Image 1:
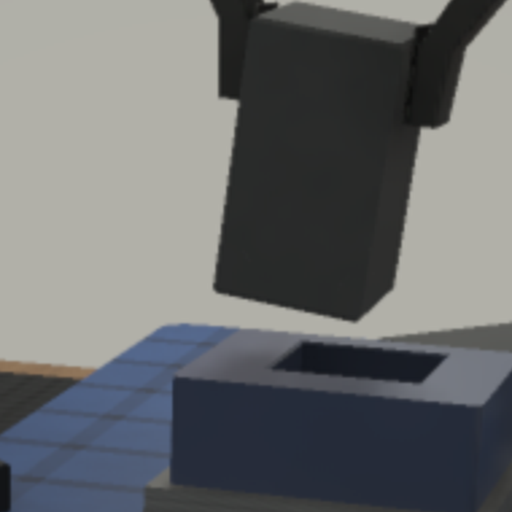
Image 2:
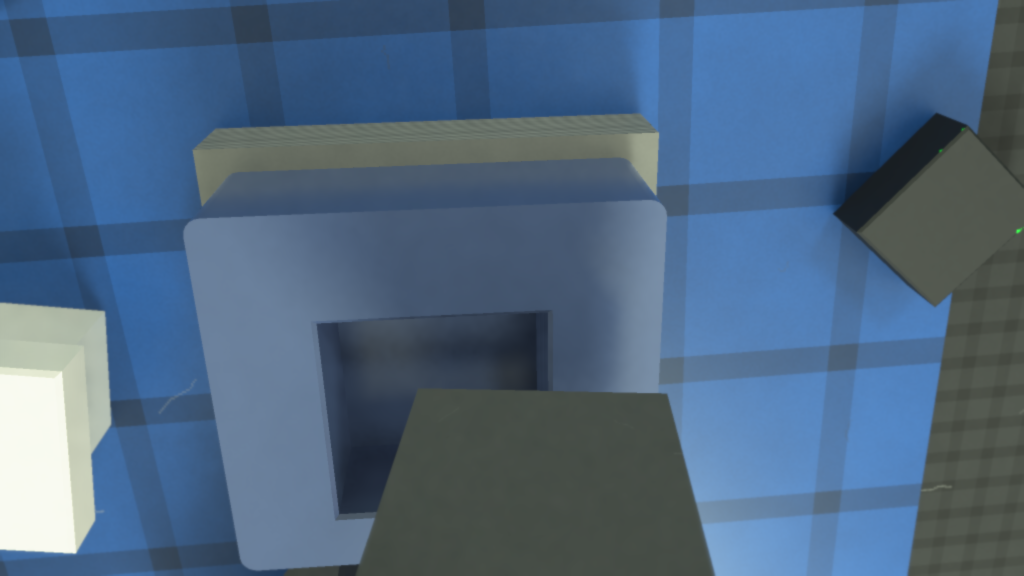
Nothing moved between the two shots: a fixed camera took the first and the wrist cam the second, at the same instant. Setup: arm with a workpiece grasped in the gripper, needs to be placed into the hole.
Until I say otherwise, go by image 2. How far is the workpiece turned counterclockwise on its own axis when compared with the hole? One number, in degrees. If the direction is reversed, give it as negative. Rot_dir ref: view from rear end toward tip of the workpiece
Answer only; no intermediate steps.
-1.2
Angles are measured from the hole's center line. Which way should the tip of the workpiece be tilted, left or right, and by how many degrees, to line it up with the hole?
Left, 6.5 degrees
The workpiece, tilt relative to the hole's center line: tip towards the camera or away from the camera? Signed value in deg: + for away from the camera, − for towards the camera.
3.6
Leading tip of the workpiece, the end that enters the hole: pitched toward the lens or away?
Away
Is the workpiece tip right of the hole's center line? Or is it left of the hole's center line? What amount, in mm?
17.4 mm right
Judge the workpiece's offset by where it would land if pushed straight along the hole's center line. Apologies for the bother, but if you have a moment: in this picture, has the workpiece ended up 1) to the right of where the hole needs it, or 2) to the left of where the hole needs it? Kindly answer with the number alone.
1
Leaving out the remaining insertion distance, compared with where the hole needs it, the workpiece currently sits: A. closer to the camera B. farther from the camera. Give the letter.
B
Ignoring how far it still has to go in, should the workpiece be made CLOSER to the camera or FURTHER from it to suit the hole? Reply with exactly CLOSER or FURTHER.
CLOSER
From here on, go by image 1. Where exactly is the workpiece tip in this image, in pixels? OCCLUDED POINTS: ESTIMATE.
(304,292)
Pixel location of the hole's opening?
(358,361)
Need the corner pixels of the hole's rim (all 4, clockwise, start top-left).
(266,368), (302,341), (446,354), (419,383)
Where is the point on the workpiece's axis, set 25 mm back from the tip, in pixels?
(318,204)
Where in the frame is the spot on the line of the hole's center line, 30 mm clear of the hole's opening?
(365,252)
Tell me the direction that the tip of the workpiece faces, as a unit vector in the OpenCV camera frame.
[-0.14, 0.91, 0.39]
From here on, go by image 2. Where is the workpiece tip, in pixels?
(540,494)
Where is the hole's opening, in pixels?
(439,419)
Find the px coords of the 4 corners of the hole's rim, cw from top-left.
(315,325), (548,314), (549,504), (338,516)
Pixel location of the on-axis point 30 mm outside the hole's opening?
(437,519)
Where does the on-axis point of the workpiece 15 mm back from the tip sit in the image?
(539,546)
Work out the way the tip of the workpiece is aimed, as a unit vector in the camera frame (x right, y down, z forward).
[0.05, -0.34, 0.94]
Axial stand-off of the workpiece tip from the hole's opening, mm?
16.6 mm
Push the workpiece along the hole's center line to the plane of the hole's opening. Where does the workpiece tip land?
(532,442)
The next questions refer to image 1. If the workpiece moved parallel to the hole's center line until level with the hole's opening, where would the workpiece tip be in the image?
(301,351)
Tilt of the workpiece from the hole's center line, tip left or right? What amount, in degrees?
5.7° left
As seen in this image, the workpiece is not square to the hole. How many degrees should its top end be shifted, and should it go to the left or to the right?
5.7 degrees, to the left
